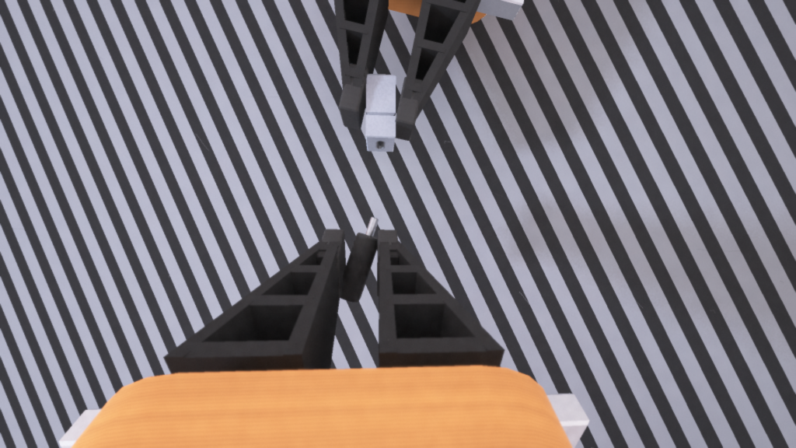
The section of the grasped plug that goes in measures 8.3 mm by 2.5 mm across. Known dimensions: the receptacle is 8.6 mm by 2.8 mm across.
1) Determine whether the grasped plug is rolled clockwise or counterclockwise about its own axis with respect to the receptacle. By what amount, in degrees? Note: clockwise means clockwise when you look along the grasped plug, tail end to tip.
counterclockwise, 3°
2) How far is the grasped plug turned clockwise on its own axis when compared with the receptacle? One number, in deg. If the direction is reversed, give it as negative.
-3
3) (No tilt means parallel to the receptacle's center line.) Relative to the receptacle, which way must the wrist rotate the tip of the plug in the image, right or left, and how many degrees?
Left, 18 degrees
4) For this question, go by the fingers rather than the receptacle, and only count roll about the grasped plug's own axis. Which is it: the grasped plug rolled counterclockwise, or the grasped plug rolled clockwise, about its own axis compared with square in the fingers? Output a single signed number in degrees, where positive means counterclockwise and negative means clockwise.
4
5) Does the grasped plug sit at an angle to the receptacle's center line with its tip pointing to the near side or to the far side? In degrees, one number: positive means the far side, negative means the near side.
-4
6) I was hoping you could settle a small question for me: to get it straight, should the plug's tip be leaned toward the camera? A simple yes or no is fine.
No
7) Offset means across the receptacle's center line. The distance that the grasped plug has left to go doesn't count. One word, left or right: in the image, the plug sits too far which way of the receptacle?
left
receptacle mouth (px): (380, 145)
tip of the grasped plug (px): (375, 218)
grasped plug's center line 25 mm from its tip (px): (353, 282)
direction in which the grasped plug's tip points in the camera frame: [0.31, -0.95, 0.05]
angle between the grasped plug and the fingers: 62°
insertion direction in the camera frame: [0.00, -1.00, 0.10]
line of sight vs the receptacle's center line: 71°
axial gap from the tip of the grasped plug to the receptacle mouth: 27.8 mm
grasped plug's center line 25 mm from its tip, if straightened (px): (374, 286)
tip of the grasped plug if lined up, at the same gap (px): (379, 218)
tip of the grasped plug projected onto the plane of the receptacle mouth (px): (376, 145)
